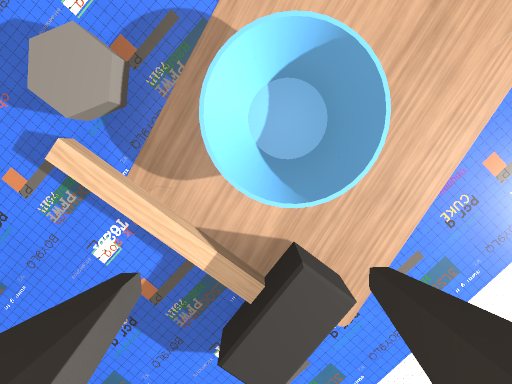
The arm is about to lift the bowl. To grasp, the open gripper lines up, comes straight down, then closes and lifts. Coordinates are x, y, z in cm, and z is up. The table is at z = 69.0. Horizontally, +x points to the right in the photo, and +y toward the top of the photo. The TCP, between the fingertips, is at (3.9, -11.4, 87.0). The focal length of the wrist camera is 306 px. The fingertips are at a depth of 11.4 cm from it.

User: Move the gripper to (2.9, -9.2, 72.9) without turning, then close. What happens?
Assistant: It swings in the fingers, since they grip too far from its center of mass.

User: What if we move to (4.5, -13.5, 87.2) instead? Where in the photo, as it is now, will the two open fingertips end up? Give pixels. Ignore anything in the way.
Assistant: (159, 336) and (384, 330)

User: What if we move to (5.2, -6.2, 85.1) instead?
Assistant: (183, 140) and (391, 136)
